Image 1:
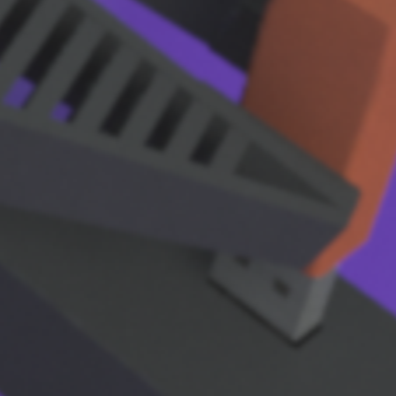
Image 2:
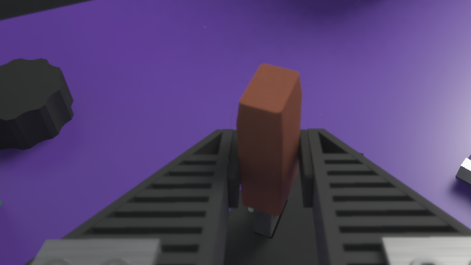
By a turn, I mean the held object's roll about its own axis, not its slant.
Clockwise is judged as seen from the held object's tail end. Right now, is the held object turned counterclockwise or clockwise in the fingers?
Clockwise
